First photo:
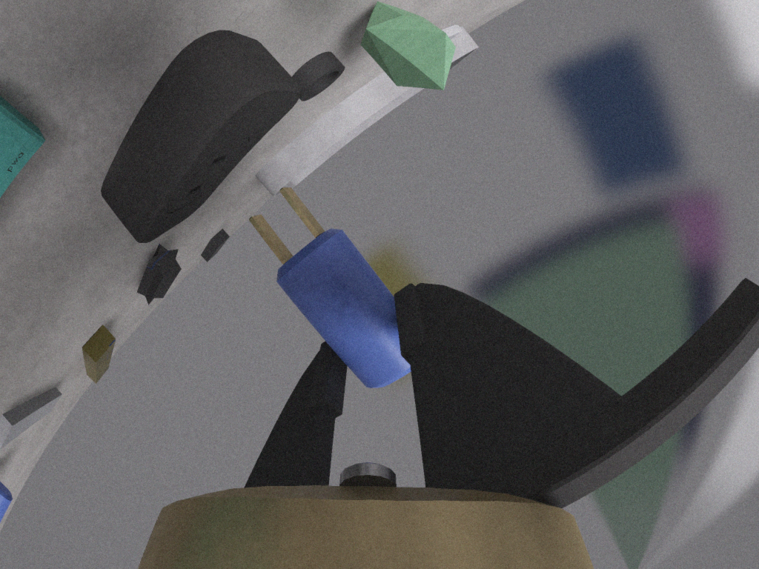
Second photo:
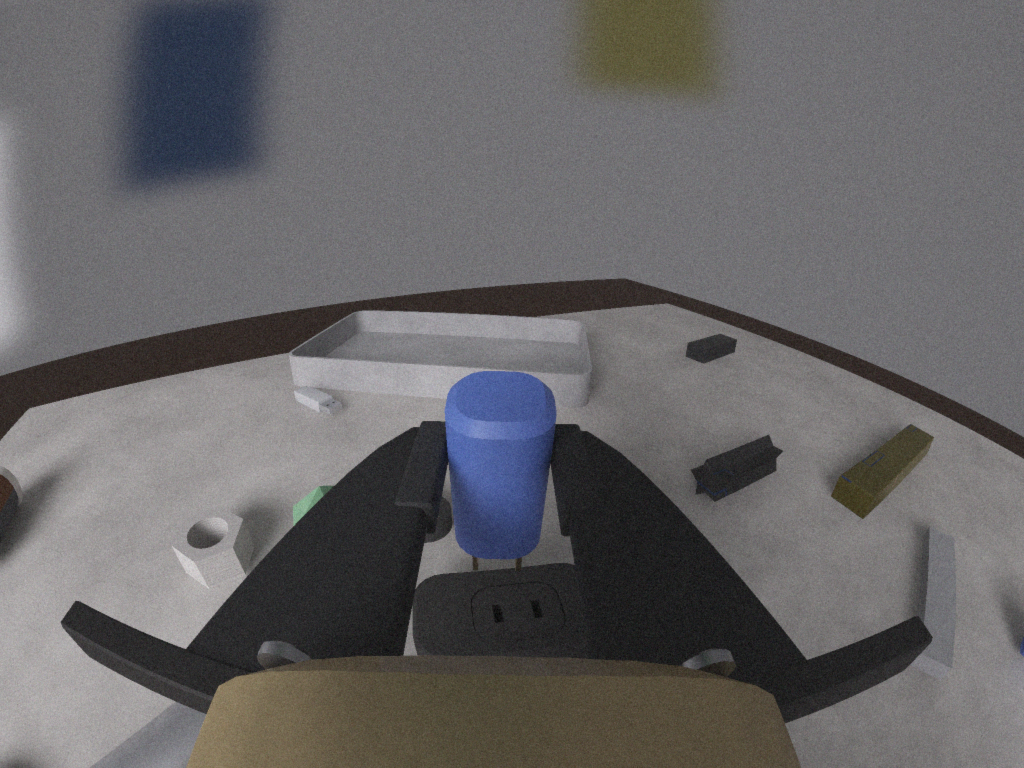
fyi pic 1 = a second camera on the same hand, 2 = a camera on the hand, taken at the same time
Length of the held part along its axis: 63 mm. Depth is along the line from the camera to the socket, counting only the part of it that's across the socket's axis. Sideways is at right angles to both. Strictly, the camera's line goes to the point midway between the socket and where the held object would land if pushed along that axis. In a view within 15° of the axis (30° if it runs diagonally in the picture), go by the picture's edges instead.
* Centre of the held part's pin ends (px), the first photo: (269, 202)
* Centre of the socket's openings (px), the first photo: (207, 175)
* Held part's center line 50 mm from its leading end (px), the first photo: (373, 334)
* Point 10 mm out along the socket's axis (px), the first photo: (229, 200)
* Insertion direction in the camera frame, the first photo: [-0.61, -0.71, -0.35]
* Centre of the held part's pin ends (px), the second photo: (497, 562)
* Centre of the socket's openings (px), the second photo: (517, 610)
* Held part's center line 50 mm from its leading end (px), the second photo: (499, 441)
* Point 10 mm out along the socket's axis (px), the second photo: (518, 592)
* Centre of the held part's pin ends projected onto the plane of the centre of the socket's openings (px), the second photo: (496, 599)
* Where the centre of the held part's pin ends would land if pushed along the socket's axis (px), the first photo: (229, 157)
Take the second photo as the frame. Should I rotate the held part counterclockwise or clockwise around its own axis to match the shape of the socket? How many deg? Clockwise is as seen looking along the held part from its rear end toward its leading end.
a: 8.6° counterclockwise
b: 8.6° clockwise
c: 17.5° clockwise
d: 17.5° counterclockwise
a
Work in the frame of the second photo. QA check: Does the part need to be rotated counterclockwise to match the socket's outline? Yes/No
Yes
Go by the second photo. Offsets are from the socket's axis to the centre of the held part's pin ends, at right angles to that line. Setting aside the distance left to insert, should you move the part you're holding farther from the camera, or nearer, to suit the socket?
Nearer
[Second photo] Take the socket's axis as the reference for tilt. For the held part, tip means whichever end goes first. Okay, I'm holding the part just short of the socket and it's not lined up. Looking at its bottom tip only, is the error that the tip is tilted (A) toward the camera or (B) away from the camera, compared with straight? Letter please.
B
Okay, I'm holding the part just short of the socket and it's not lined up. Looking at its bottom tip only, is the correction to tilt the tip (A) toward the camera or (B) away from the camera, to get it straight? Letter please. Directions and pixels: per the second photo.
A
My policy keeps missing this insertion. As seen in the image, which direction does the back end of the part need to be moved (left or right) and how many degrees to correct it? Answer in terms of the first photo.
Right, 4.2 degrees
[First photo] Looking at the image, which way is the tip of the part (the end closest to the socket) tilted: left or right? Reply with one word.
right
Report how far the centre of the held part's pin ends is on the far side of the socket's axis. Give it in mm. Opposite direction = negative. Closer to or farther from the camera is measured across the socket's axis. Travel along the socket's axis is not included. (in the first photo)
1.8
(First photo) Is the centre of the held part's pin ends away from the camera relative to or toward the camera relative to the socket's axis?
Away
